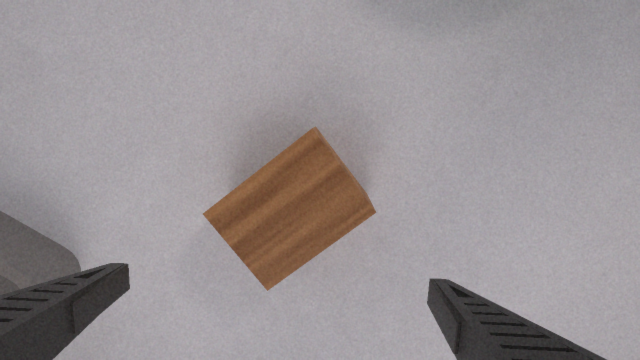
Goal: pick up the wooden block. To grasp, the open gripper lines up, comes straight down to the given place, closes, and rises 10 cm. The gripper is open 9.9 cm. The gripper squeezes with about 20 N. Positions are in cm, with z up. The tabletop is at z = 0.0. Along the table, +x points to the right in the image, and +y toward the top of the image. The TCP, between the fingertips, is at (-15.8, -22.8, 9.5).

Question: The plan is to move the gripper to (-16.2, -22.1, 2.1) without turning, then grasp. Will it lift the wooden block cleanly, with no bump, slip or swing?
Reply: Yes.

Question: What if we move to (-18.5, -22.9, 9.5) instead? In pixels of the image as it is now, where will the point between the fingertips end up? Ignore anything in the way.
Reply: (194, 284)

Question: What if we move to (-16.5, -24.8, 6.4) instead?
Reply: (273, 292)
